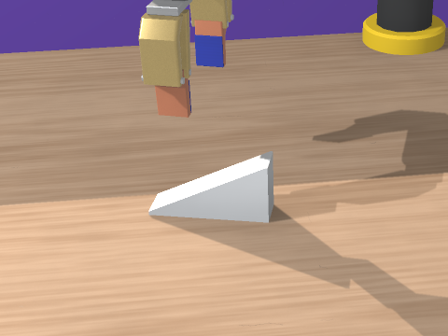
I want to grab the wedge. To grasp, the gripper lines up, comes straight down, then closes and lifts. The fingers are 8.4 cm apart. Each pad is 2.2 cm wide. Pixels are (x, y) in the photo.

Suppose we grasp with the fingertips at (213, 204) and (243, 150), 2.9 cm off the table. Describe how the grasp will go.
It's held firmly, and lifts cleanly.
